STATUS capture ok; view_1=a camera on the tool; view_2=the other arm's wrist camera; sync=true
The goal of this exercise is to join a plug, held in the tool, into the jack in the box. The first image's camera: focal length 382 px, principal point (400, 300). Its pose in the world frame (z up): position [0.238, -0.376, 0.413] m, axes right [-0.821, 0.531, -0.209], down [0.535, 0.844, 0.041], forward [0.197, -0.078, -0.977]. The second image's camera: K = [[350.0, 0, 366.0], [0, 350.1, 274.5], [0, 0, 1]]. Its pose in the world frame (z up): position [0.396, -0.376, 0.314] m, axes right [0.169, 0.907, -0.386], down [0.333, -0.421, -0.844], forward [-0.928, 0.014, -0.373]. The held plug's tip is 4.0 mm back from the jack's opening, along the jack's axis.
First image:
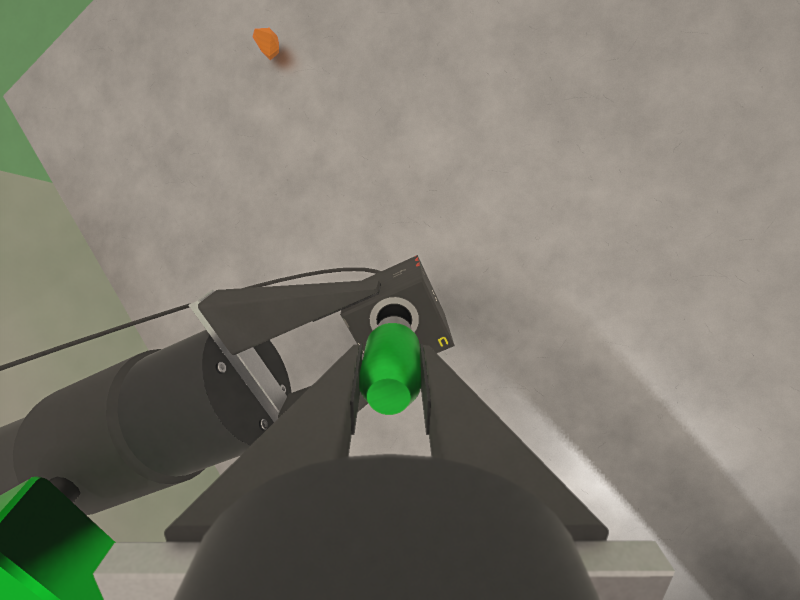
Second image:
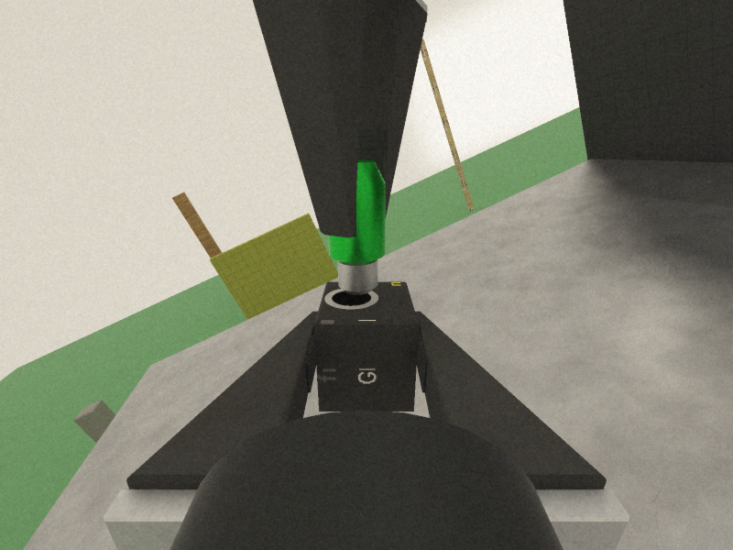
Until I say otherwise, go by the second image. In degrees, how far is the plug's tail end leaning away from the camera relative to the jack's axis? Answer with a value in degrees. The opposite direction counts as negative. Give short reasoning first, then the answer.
Leading end at (358, 289)
20 mm back along its center line: (356, 236)
If it were straight, that would be at (357, 236)
The difference has a component of 0.5 px closer to the camera
At about 0.67 px/mm, that's 0.5 / 0.67 = 0.7 mm
Its tail end leans asin(0.7 / 20) = 2° that way, so its leading end points farther from the camera
So: -2

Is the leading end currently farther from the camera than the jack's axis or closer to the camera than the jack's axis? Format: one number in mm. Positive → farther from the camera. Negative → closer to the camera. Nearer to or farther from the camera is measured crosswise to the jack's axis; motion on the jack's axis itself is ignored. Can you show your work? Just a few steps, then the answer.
The second image: leading end at (358, 289), jack at (351, 297)
The first image: leading end at (394, 330), jack at (394, 320)
Let g be the gap along the axis, d the offset away from the second image's camera, and s the offset to the right in the second image
s ≈ 2.5 mm
In the second image it looks 3.2 mm out along the axis: 0.92 g + 0.4 d = 3.2
In the first image it looks 0.0 mm across the axis (right is positive): 0.89 d + 0.46 s = 0.0
Solving: g = 4.0 mm, d = -1.3 mm
So: -1.3

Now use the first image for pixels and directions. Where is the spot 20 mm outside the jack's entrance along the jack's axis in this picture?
(394, 342)

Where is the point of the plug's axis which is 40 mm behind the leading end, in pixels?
(389, 387)

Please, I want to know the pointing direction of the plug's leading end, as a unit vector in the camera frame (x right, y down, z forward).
[0.02, -0.37, 0.93]

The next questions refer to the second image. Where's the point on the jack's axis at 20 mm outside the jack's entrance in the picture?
(350, 246)

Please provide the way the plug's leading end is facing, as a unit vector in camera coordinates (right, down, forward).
[0.02, 0.93, 0.37]

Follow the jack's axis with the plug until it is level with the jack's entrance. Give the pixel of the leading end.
(358, 299)

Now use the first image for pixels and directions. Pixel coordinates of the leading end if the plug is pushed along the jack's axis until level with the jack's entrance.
(394, 326)

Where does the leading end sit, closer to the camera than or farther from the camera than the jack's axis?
Farther

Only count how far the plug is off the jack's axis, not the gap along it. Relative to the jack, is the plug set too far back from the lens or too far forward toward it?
Too far back from the lens, 2.8 mm.
